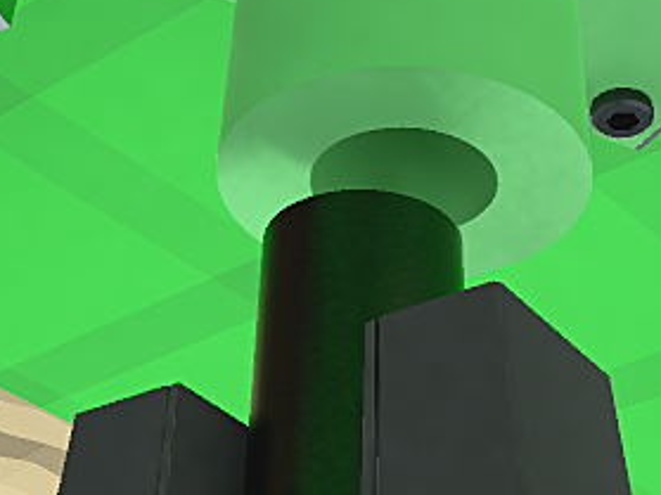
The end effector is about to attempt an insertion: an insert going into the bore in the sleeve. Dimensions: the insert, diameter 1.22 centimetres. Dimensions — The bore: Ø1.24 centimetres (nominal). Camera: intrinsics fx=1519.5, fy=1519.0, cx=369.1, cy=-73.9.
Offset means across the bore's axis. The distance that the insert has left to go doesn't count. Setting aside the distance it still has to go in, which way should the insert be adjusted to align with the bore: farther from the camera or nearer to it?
Farther
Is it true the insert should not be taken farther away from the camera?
No
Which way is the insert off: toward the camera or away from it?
Toward the camera, 4.0 mm.
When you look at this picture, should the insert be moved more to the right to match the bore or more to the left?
right
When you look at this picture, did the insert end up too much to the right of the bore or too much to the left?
left
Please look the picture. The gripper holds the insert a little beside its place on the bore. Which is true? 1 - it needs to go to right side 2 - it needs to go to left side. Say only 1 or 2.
1
